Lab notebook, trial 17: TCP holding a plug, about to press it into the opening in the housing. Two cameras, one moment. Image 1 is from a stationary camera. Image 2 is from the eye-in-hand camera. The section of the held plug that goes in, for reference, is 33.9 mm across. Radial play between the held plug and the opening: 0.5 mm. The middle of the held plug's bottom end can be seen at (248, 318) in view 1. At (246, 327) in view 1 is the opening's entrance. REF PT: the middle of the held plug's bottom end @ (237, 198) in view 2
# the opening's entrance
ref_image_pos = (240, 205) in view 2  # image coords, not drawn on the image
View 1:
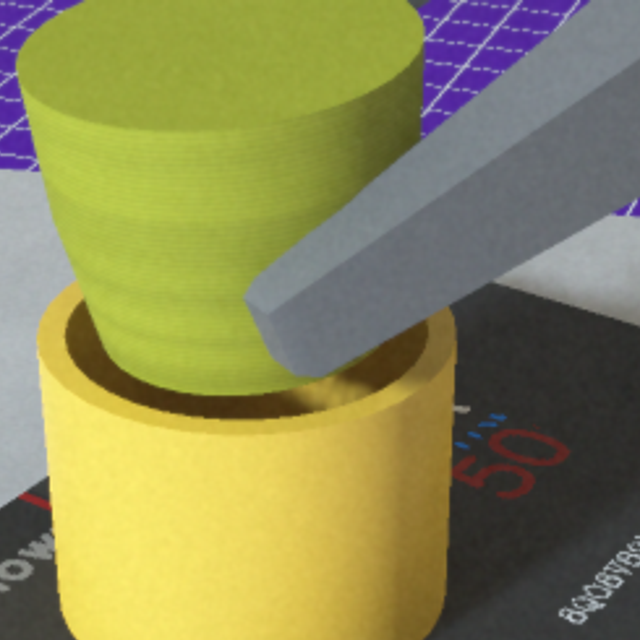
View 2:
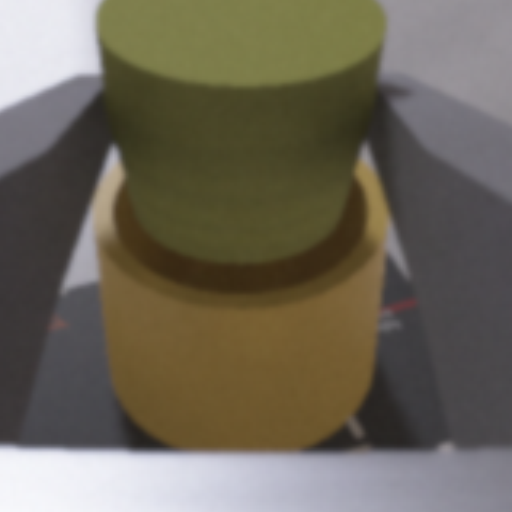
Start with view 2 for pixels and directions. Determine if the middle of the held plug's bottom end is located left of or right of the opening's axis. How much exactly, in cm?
Left, 0.04 cm
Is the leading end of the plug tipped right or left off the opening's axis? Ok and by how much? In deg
Left, 1 deg
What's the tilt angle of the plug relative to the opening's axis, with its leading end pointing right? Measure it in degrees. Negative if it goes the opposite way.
-1
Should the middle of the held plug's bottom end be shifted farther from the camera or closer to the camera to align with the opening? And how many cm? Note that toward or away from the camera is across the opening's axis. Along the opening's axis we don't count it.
0.00 cm
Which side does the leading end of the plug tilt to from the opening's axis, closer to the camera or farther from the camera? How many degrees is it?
Closer, 4 deg
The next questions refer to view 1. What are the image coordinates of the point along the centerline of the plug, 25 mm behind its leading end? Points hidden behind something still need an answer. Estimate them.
(222, 70)
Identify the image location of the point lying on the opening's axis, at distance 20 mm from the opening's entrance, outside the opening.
(242, 131)
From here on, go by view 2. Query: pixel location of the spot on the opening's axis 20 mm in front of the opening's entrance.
(239, 81)
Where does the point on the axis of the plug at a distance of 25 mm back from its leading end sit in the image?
(240, 32)
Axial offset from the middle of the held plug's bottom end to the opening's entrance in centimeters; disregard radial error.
0.12 cm
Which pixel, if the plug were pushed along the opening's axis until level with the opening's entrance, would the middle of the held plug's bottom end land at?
(237, 205)
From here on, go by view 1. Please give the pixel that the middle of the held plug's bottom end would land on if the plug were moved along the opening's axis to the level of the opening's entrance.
(248, 329)
